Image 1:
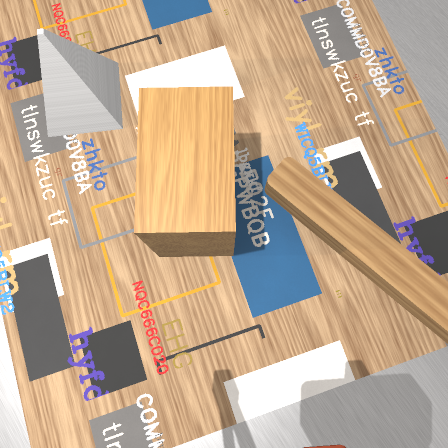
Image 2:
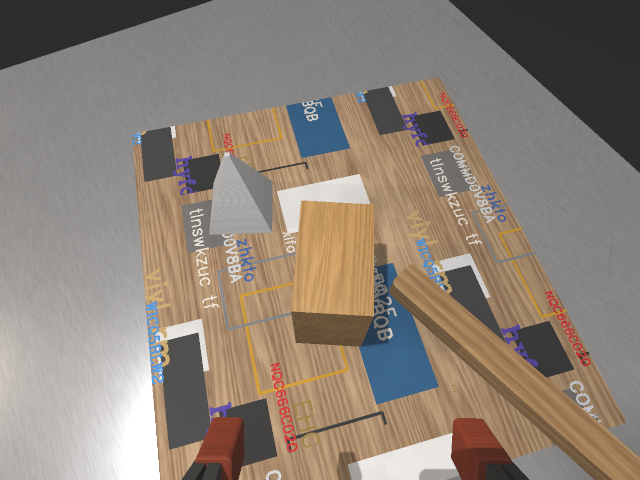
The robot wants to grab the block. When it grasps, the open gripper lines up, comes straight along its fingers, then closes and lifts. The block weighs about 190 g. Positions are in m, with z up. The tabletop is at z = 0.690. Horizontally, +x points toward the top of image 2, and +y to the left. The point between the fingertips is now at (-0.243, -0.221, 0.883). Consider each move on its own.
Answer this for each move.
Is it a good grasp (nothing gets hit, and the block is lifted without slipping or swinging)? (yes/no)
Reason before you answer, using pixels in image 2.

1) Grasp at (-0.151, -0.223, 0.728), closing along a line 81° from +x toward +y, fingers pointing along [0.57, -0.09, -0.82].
Open fingertips: (290, 297) and (372, 310)
Their height above the table: 0.038 m
Way in: clear.
The fingers overlap it by 0.046 m from their tips.
Width at the pads: 0.051 m
Once gripped, the pads press on it about 5° from head-on.
Weight: about 190 g
Center of mass: (332, 277)
The pads can hold that.
Answer: yes

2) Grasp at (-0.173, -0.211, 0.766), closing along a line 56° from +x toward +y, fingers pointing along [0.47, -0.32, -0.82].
Open fingertips: (275, 293) and (355, 347)
Their height above the table: 0.076 m
Way in: clear.
The fingers overlap it by 0.006 m from their tips.
They meet a corner or a slope.
That's too steep for friction to hold.
Answer: no
